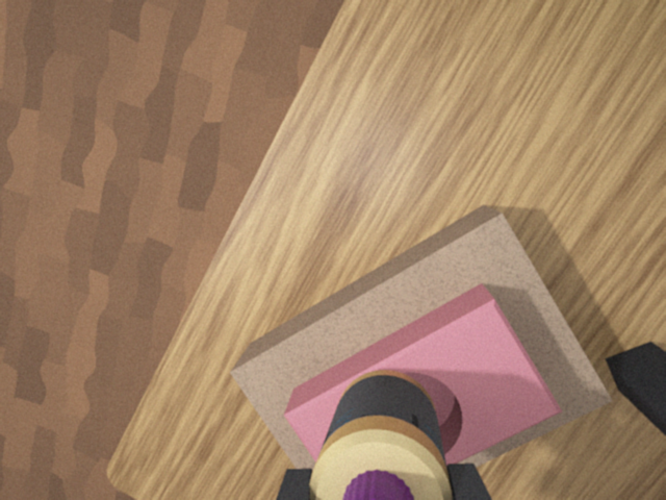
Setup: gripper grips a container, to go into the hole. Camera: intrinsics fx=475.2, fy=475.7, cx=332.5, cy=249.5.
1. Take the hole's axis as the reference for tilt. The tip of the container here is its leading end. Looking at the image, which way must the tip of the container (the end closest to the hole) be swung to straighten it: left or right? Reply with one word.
left

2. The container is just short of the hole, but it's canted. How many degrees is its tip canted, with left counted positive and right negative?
-2°

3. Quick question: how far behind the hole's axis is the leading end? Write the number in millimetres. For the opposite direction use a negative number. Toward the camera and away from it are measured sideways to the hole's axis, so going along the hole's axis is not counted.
-2.7

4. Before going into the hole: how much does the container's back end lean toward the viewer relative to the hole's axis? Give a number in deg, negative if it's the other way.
9

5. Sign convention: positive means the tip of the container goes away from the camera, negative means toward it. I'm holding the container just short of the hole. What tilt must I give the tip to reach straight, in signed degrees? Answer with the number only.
-9

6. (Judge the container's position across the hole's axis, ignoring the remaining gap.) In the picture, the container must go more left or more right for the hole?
More right

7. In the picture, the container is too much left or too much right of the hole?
Too much left

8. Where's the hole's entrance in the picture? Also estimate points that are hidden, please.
(410, 419)

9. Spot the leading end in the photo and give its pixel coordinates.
(386, 416)

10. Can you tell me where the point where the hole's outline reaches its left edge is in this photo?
(360, 421)

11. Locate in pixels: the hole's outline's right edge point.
(462, 418)

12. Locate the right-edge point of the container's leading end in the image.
(430, 416)

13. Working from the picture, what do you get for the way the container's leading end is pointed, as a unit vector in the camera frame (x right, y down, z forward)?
[0.14, -0.04, 0.99]

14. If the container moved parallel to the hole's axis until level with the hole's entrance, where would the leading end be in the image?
(386, 413)

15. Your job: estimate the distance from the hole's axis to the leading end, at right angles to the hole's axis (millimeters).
8.4
